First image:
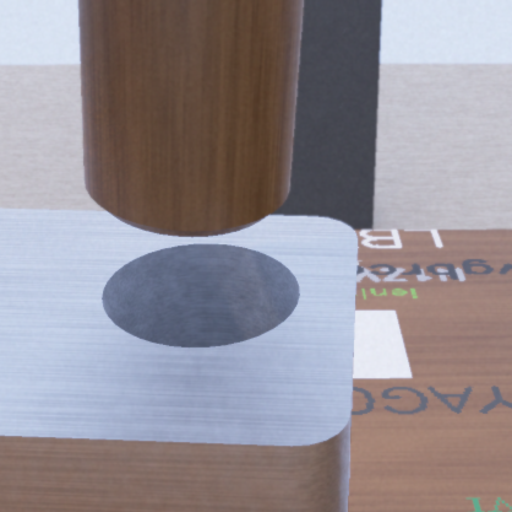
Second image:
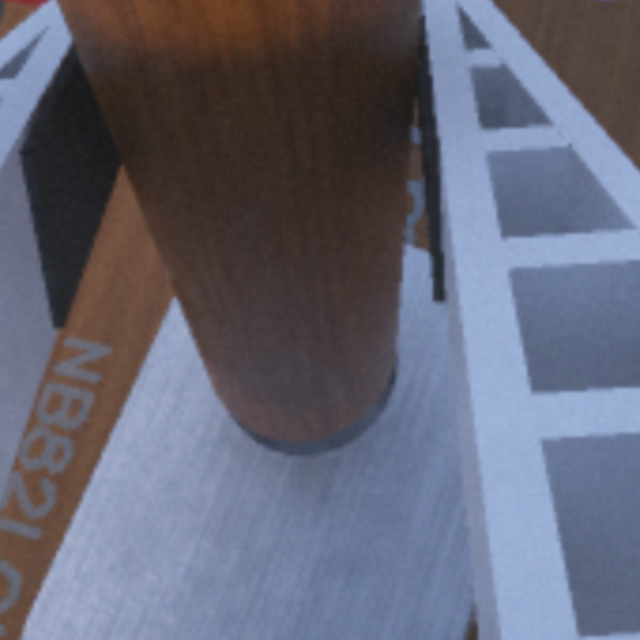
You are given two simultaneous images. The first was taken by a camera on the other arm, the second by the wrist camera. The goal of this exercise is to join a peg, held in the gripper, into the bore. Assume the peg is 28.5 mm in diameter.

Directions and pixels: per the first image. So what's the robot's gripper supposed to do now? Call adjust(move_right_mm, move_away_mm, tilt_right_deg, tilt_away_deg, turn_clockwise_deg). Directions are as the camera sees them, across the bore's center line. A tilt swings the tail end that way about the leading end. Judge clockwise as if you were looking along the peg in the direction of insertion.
adjust(1.2, 0.4, -4, 0, 0)
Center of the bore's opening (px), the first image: (201, 292)
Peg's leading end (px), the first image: (187, 194)
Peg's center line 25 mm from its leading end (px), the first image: (191, 15)
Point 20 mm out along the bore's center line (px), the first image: (194, 167)
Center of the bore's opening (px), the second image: (307, 358)
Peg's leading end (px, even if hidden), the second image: (302, 343)
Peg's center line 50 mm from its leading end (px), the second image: (282, 216)
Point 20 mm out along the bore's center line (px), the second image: (299, 329)
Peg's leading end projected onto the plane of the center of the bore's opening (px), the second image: (308, 366)
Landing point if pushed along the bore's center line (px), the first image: (193, 294)
